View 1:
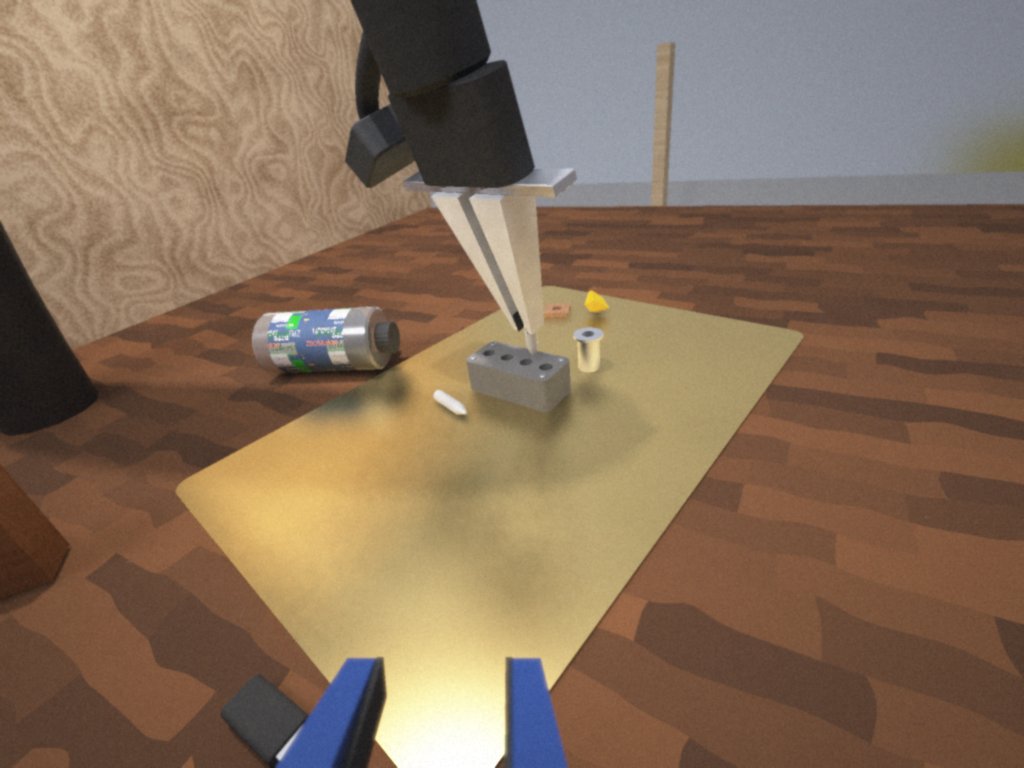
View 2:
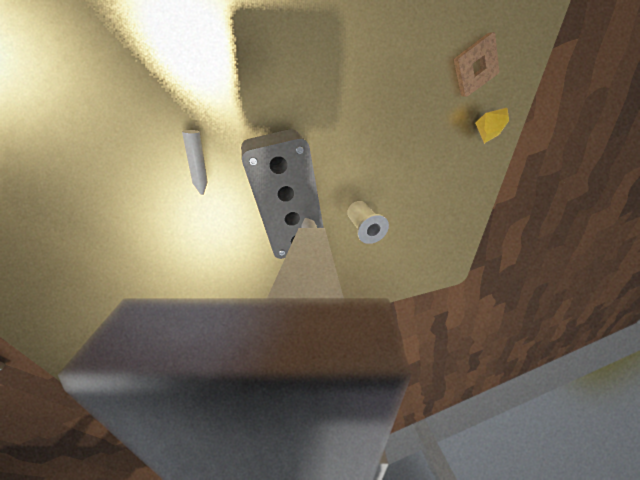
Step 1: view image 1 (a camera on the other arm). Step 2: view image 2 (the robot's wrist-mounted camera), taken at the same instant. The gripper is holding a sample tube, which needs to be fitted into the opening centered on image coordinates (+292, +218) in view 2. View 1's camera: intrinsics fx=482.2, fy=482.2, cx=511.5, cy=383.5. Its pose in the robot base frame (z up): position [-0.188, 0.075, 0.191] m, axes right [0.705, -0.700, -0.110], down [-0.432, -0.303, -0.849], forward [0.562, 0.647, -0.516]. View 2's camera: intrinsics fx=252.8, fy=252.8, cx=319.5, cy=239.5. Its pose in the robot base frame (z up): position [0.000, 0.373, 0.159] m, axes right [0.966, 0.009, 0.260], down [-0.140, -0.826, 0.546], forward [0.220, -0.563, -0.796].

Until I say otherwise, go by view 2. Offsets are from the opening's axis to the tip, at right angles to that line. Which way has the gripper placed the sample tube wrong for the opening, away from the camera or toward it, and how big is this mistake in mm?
Away from the camera, 2.5 mm.
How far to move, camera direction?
2.5 mm toward the camera.
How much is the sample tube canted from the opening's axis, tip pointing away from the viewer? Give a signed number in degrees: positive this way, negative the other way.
0
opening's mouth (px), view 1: (525,362)
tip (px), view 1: (533,354)
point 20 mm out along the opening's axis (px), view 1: (523,337)
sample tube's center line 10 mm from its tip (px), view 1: (531,342)
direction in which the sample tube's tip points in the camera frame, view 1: [0.12, 0.83, 0.55]
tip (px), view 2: (306,219)
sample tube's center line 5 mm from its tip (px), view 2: (307,223)
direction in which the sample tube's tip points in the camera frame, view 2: [-0.23, -0.56, 0.79]
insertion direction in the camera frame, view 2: [-0.26, -0.55, 0.80]
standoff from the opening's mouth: 2.3 mm
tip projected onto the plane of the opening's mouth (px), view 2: (305,217)
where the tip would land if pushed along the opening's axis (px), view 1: (533,357)
